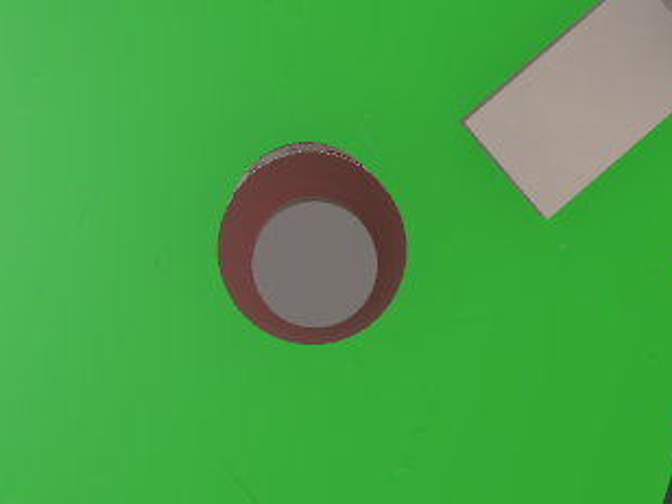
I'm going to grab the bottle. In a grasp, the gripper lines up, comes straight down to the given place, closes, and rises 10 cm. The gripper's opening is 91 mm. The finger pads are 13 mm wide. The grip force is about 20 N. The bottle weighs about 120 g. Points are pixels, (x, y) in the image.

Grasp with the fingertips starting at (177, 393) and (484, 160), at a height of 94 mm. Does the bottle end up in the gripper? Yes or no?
Yes
